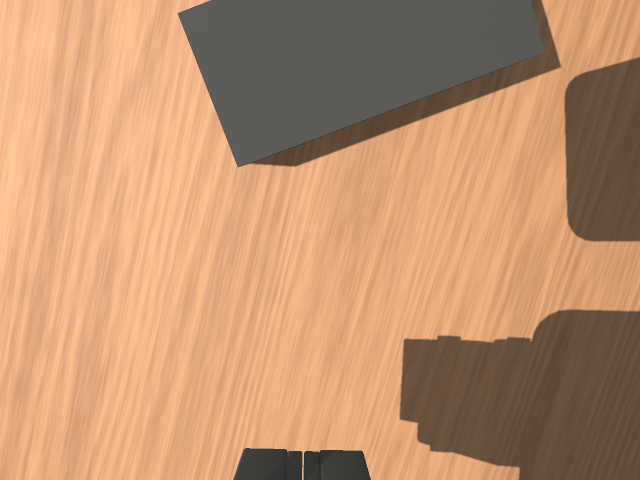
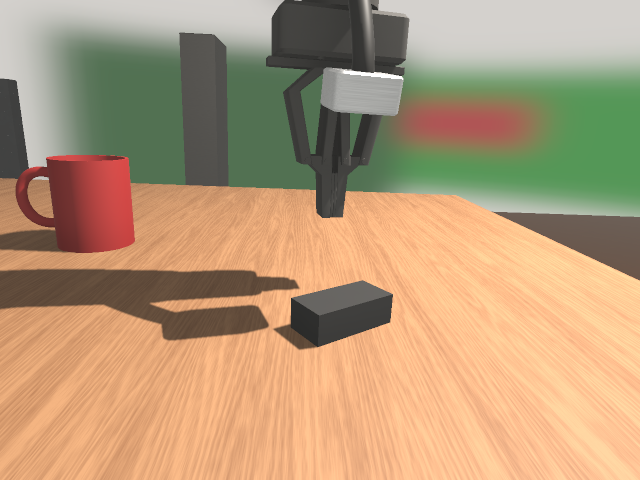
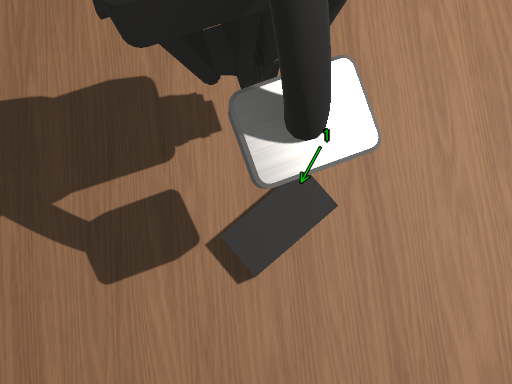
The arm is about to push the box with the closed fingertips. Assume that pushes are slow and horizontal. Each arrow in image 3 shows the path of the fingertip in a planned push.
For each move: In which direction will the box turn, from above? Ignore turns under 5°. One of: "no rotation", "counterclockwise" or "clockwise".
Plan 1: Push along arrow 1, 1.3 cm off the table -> no rotation
